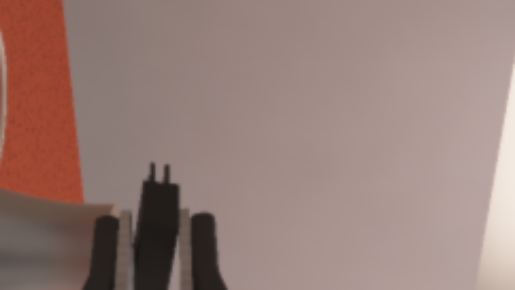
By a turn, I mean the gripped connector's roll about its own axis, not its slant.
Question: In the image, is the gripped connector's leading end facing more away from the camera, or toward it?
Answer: Away

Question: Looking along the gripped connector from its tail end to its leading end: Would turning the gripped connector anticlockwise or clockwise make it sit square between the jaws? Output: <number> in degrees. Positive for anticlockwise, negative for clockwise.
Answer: +10.0
